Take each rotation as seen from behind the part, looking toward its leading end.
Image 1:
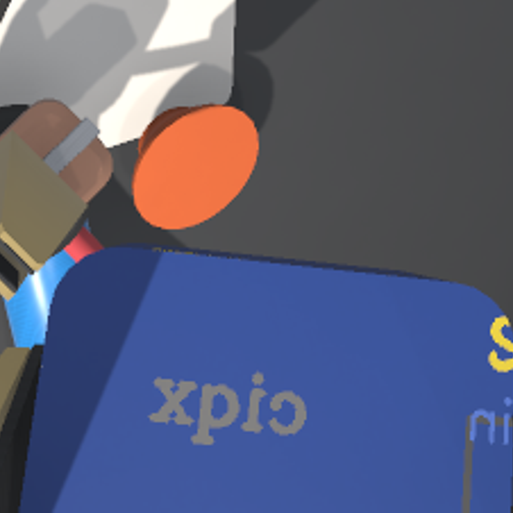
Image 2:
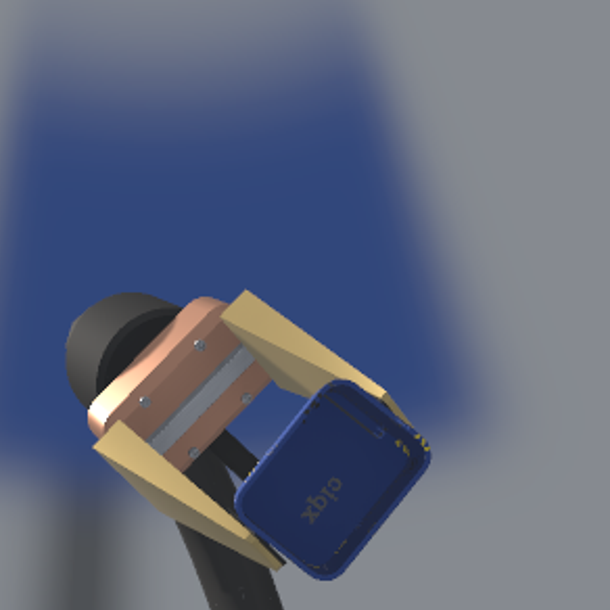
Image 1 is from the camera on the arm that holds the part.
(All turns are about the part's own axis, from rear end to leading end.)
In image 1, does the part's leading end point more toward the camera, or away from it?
away
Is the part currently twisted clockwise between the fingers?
yes
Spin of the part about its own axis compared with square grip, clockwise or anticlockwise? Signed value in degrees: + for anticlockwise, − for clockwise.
-6
